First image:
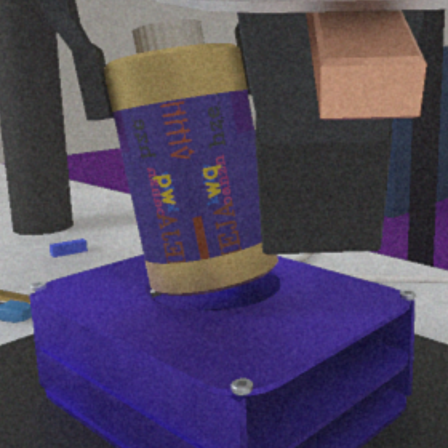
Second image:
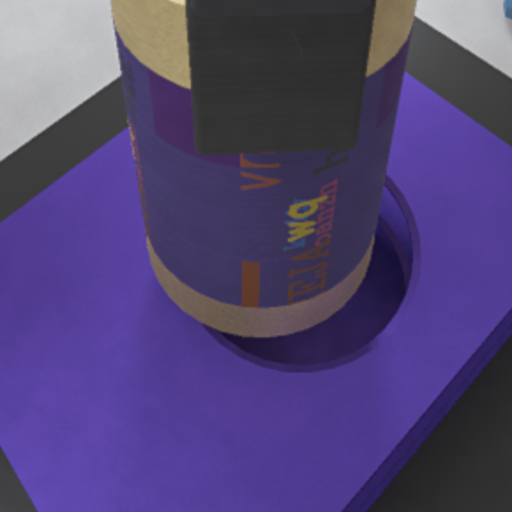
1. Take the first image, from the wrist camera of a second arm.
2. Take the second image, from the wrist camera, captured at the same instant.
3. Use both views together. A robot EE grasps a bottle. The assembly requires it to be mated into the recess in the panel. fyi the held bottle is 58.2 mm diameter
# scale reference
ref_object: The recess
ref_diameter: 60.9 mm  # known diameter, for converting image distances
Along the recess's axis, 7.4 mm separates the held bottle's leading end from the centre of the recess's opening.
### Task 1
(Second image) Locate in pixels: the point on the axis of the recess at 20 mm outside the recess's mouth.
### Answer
(294,207)
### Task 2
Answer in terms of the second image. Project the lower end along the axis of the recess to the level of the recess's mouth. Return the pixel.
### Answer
(261,244)
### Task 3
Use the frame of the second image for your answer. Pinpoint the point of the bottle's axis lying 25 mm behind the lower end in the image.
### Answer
(260,170)
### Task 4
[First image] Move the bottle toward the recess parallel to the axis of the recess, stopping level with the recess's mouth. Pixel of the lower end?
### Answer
(216,290)
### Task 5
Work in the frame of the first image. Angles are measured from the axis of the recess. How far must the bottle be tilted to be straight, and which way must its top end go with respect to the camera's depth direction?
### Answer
5 degrees, top end toward the camera
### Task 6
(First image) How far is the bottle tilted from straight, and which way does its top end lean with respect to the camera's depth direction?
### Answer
5 degrees, top end away from the camera
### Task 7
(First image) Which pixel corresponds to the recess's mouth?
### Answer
(216,282)
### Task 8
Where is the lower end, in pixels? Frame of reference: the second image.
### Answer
(259,231)
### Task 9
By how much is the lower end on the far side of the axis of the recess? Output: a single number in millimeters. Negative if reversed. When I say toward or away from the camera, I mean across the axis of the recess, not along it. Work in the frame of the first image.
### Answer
-9.7
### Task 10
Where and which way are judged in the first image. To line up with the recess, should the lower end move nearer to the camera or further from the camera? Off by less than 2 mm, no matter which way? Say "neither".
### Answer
further
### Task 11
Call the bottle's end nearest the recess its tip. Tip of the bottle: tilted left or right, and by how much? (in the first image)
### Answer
Right by 9°
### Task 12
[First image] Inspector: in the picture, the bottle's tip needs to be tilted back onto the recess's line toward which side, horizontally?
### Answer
Left
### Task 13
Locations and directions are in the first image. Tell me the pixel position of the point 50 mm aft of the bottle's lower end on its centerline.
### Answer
(194,167)
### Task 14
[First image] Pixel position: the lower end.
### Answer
(216,275)
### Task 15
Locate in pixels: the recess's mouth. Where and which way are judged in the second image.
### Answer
(297,242)
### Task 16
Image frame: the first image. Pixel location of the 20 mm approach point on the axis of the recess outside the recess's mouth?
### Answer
(214,242)
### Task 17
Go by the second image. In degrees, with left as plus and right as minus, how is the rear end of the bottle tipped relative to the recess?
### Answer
-6°
